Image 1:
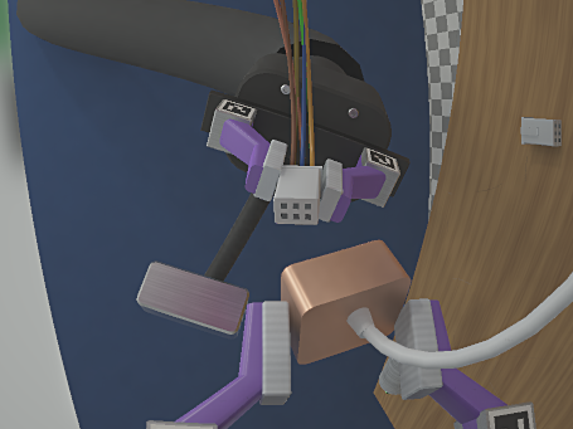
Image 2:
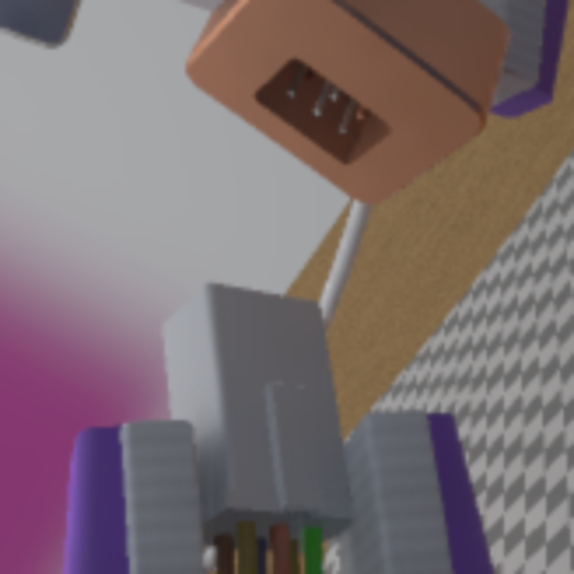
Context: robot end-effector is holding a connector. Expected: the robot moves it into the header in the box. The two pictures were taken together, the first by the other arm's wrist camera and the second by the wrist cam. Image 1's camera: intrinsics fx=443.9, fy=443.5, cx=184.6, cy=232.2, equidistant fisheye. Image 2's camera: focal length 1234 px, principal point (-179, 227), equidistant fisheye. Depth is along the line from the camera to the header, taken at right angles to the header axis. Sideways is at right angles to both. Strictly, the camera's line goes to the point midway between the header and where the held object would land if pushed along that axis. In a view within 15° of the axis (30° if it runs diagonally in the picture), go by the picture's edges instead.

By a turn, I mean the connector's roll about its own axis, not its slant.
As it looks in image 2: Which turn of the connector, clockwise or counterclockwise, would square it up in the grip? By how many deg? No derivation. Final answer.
Counterclockwise, 20°
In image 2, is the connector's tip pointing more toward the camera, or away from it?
Away
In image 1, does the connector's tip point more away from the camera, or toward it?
Toward
